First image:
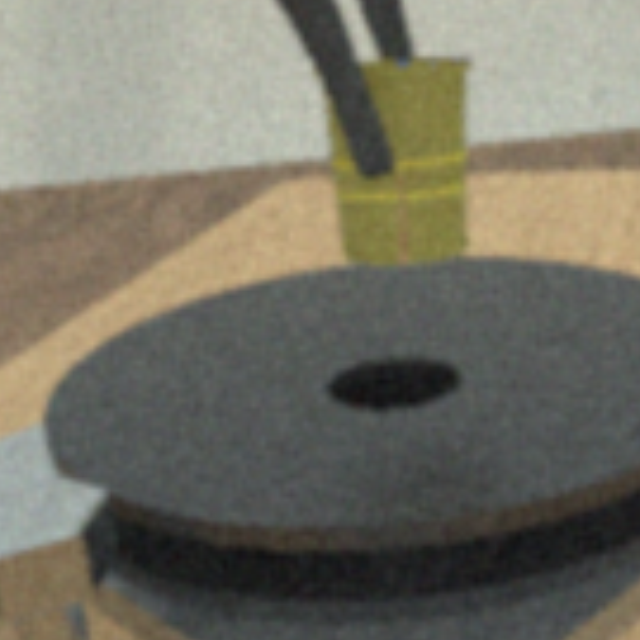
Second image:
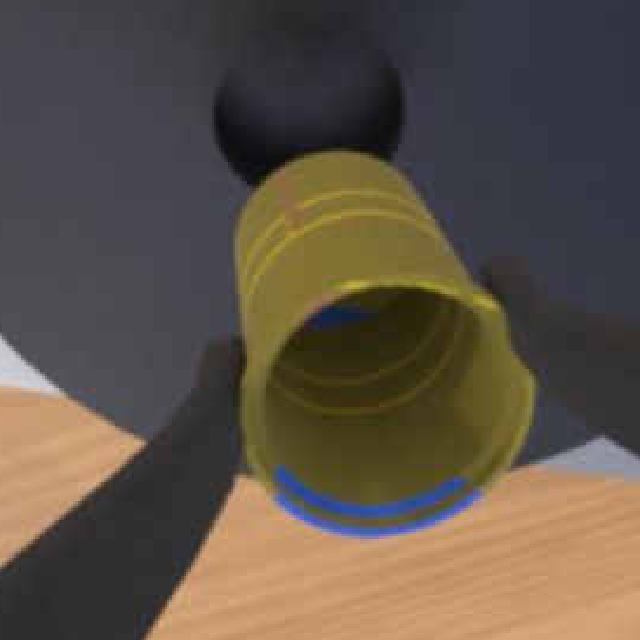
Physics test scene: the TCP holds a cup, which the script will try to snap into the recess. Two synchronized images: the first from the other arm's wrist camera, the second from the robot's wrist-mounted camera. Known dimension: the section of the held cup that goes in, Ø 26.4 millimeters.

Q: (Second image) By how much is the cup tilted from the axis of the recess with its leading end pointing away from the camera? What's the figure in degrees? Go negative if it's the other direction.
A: 0.4
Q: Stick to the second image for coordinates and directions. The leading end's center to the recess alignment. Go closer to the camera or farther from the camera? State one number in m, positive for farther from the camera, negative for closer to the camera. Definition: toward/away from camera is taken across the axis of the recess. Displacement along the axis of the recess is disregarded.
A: -0.006
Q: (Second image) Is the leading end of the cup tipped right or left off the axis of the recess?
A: left
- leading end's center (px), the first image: [405, 250]
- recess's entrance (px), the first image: [394, 382]
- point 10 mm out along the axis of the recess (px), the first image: [389, 340]
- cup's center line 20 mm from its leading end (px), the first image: [399, 154]
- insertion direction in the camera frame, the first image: [0.08, 0.92, 0.37]
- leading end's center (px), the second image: [332, 242]
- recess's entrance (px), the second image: [309, 115]
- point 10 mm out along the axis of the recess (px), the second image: [314, 141]
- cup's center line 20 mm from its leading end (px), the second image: [359, 319]
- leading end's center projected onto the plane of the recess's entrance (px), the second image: [314, 148]
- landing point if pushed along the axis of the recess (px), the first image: [417, 385]
